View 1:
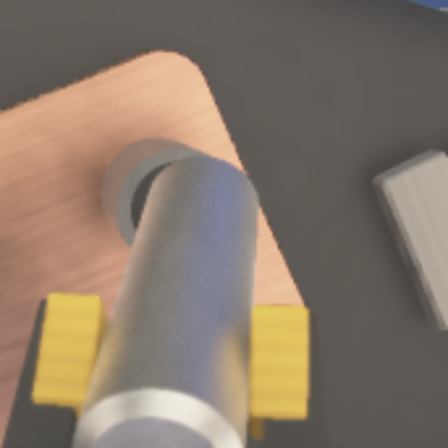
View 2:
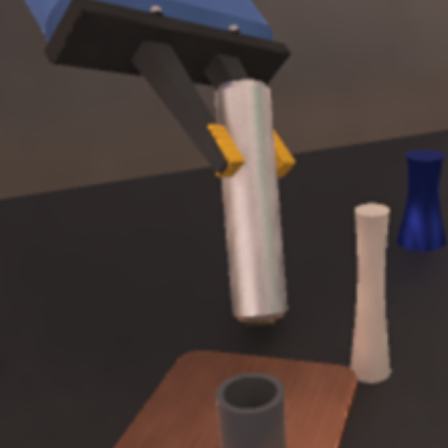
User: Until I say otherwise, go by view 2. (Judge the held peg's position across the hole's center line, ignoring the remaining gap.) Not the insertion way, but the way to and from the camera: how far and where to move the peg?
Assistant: 2.4 mm farther from the camera
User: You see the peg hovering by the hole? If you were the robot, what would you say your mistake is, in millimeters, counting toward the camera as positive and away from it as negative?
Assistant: +2.4 mm
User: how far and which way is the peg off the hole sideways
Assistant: 5.0 mm right
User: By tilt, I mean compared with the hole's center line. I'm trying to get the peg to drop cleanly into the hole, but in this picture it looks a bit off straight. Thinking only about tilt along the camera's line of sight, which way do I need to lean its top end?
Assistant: Toward the camera
